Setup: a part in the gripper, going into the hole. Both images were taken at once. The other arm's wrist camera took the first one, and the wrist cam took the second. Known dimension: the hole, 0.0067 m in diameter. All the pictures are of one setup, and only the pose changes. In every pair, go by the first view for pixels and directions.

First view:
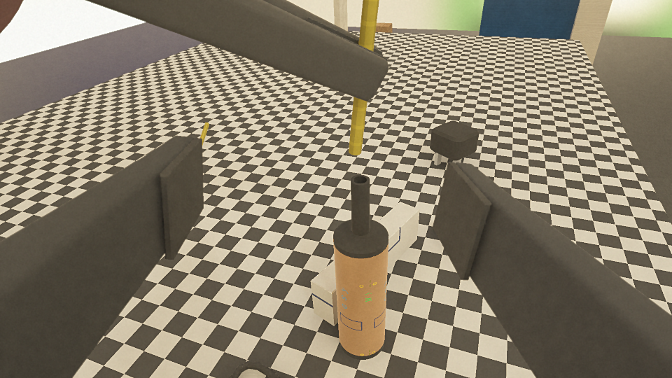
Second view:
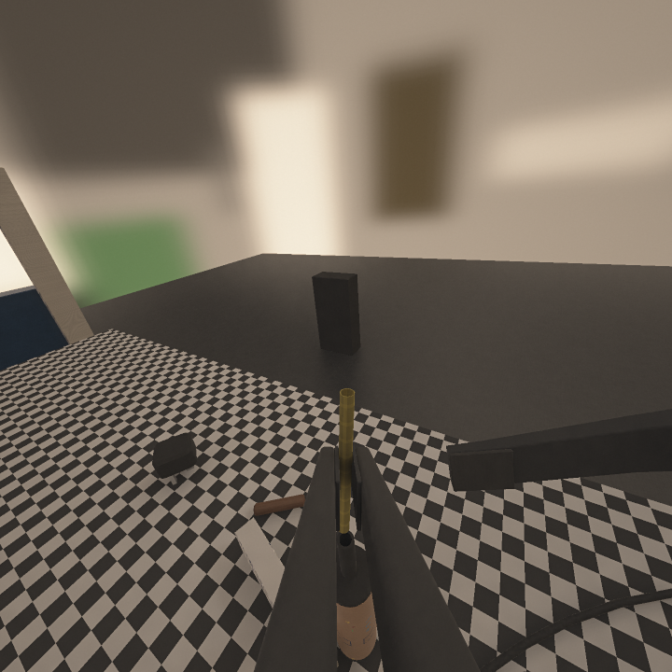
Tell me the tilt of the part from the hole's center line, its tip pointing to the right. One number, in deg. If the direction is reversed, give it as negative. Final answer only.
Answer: -6
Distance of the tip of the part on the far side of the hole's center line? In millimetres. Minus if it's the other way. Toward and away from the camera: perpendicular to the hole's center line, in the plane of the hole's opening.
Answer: 0
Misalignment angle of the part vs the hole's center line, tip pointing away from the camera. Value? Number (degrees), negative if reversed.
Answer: 4
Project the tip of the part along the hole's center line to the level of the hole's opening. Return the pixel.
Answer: (355, 180)
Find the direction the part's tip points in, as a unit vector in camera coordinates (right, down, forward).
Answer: [-0.06, 0.79, 0.61]

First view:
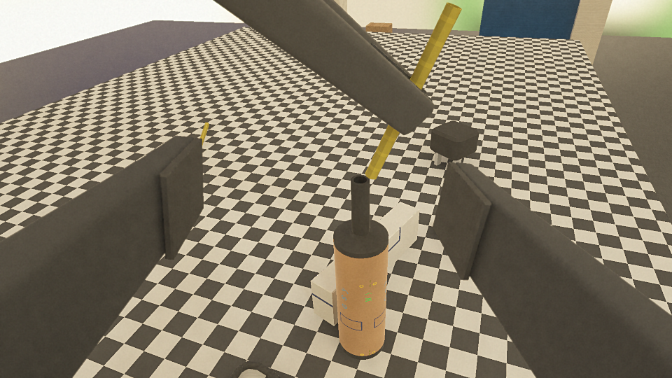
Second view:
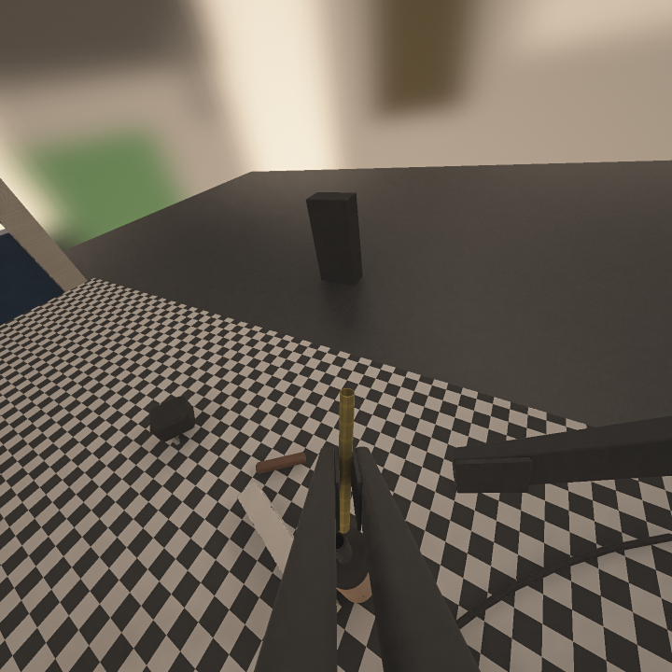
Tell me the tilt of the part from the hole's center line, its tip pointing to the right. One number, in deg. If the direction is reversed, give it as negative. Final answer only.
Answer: -21
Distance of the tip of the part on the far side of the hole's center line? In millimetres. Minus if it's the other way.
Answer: -3
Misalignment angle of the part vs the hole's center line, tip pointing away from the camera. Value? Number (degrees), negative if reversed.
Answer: 4
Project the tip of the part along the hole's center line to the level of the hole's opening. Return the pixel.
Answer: (370, 182)
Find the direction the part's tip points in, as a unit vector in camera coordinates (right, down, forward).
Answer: [-0.32, 0.74, 0.59]

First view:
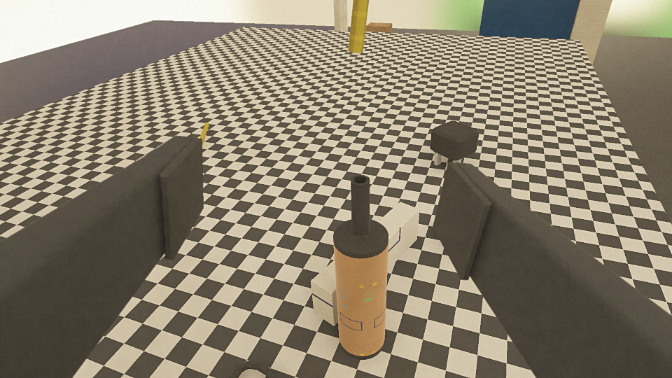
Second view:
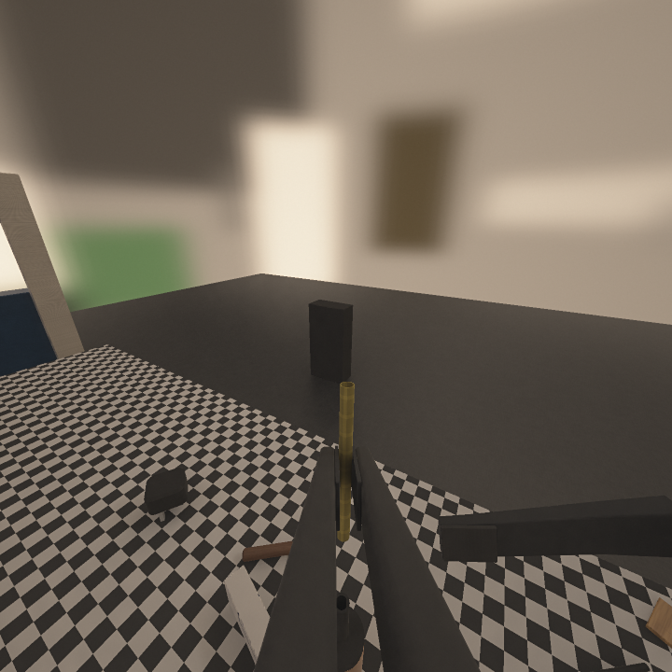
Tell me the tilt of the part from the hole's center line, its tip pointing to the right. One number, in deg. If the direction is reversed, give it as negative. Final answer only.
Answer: -7
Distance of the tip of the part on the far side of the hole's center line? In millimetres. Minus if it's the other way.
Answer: 0
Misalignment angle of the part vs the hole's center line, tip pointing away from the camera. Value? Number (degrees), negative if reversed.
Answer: -1
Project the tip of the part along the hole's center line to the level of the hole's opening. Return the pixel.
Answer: (357, 180)
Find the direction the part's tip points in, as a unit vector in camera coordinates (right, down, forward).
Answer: [-0.09, 0.84, 0.53]

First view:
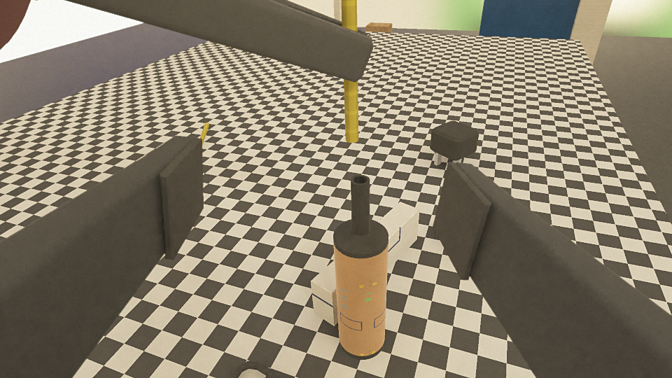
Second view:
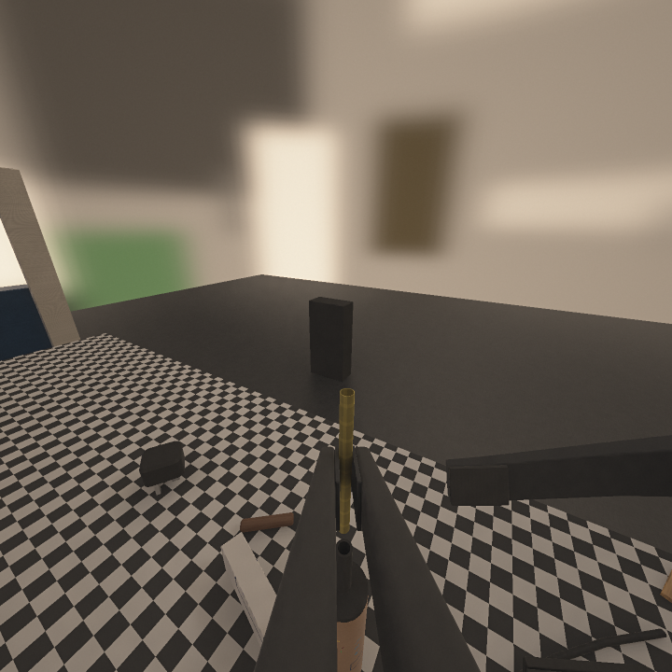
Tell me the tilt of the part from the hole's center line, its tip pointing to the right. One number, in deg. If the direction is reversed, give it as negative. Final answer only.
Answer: 0
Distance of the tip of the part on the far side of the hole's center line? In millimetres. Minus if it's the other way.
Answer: 0
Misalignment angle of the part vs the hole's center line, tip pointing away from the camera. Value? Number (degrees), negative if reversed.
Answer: 0
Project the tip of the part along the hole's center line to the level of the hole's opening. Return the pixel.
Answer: (352, 179)
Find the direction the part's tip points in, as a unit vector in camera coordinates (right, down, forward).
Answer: [0.04, 0.83, 0.55]
